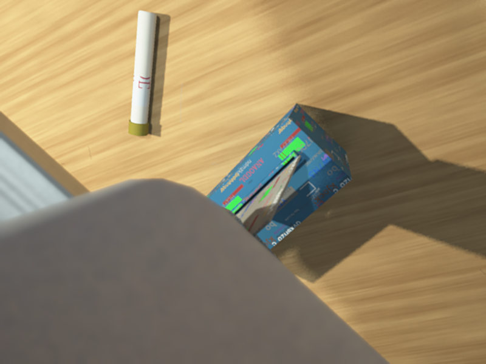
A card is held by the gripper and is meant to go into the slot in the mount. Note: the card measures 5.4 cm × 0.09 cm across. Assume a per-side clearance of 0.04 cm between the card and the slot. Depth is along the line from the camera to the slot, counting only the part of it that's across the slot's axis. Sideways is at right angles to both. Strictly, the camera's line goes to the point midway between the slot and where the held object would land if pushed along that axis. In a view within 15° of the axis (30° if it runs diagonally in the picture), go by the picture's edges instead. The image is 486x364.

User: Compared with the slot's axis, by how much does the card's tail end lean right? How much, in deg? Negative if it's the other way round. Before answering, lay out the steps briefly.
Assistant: Tip at (265, 188)
30 mm back along its center line: (253, 208)
If it were straight, that would be at (256, 209)
The difference has a component of 3.4 px left
At about 2.11 px/mm, that's 3.4 / 2.11 = 1.6 mm
Its tail end leans asin(1.6 / 30) = 3° that way, so its tip points right
Answer: -3
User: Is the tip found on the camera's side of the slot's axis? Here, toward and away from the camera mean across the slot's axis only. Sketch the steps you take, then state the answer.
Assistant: Tip at (265, 188), slot at (261, 189)
Gap along the axis ≈ 10.7 mm
Pushed straight in, it lands at (268, 182)
Its miss has a component of 9.8 px towards the camera
Scale that way ≈ 1.61 px/mm
Offset = 9.8 / 1.61 = 6.1 mm
Answer: yes
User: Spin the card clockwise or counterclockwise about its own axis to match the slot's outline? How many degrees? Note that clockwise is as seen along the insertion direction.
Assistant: 0°
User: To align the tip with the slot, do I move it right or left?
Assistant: left
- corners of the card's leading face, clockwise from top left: (235, 216), (298, 156), (299, 157), (236, 217)
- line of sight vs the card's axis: 22°
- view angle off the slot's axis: 22°
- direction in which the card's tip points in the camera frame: [0.25, -0.30, 0.92]
